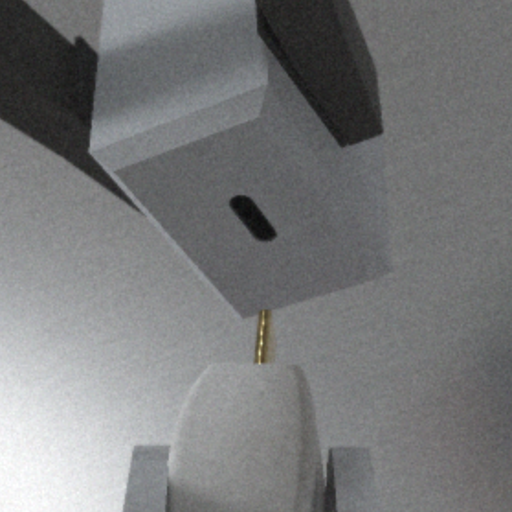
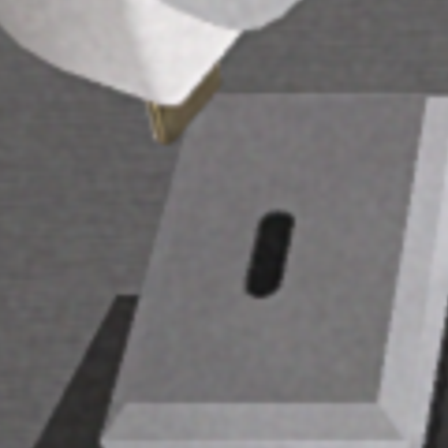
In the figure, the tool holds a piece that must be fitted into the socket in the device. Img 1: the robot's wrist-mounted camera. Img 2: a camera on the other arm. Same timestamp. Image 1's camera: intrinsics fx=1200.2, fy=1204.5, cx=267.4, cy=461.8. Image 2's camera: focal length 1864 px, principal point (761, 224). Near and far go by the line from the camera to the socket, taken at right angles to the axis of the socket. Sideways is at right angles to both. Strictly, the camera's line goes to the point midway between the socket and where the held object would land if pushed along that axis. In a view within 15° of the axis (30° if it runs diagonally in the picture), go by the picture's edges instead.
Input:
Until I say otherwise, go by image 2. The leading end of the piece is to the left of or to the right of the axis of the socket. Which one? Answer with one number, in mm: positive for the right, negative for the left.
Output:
-2.3

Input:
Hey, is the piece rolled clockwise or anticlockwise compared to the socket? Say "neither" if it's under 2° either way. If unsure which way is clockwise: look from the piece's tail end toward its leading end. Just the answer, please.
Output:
clockwise

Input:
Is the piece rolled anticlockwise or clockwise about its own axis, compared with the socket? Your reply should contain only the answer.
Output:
clockwise

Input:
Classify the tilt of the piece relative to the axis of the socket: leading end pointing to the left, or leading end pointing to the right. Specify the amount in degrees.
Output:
left, 5°
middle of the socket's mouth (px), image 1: (253, 219)
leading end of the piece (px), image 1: (267, 327)
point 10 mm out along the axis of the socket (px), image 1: (252, 288)
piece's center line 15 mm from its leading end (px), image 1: (256, 450)
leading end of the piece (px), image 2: (189, 111)
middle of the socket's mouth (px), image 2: (269, 253)
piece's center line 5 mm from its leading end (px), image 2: (178, 60)
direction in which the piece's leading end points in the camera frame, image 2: [-0.09, 0.65, 0.76]
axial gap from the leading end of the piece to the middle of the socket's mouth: 16.4 mm
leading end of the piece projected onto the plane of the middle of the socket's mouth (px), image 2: (239, 259)
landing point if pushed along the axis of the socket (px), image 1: (267, 209)
